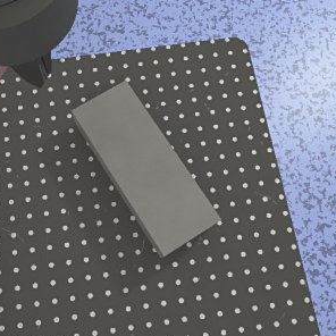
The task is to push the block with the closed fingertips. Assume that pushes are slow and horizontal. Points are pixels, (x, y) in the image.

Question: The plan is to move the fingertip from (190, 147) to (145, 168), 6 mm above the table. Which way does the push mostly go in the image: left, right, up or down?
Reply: left

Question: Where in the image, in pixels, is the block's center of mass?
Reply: (143, 168)

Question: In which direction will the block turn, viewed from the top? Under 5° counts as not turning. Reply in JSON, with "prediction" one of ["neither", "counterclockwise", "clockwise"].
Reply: {"prediction": "neither"}
